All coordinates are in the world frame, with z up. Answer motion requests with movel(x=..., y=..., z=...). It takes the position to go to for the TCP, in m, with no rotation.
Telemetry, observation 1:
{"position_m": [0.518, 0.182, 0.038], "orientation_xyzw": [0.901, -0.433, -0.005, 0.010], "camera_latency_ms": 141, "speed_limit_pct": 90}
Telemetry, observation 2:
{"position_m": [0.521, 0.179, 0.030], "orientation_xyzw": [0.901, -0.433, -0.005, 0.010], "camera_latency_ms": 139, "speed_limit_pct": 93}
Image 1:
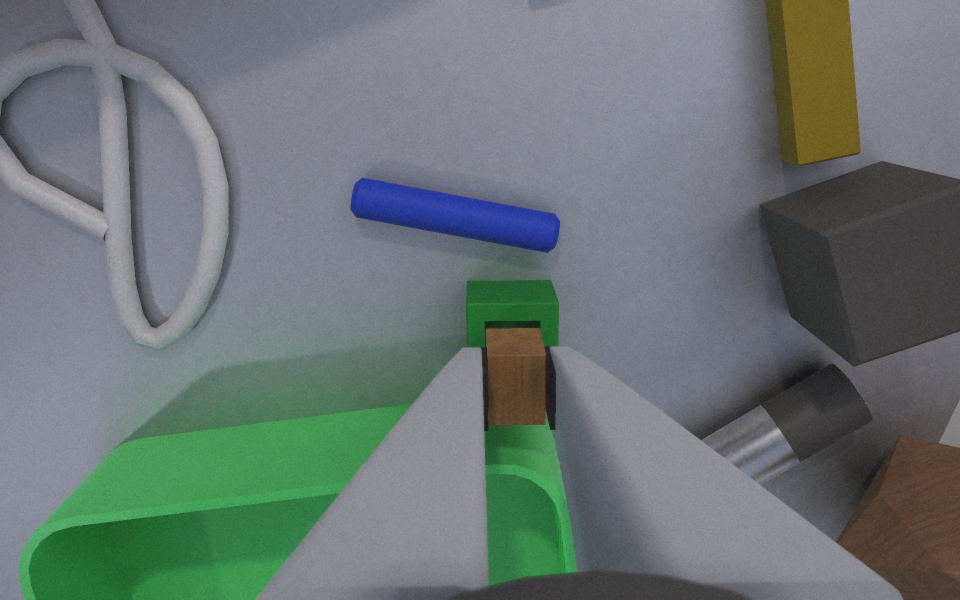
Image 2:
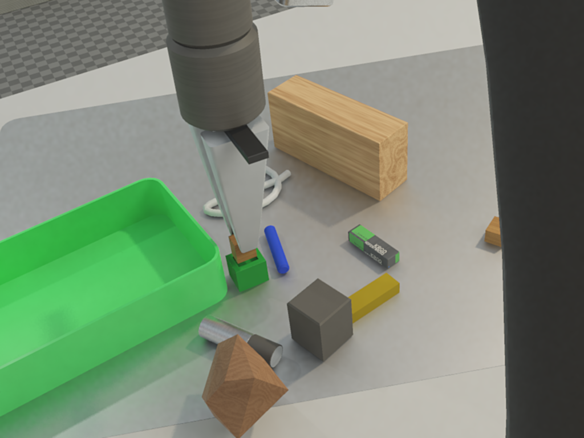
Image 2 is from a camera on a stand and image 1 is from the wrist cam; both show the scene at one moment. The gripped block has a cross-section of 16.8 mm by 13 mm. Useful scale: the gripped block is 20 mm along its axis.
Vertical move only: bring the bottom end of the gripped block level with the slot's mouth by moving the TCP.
movel(x=0.521, y=0.179, z=0.027)
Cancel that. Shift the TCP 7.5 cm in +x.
movel(x=0.596, y=0.179, z=0.030)
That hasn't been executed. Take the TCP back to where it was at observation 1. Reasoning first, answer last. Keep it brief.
Now at [0.521, 0.179, 0.030]
Move by [-0.003, 0.003, 0.008]
x: 0.521 - 0.003 = 0.518
y: 0.179 + 0.003 = 0.182
z: 0.030 + 0.008 = 0.038
Final answer: movel(x=0.518, y=0.182, z=0.038)
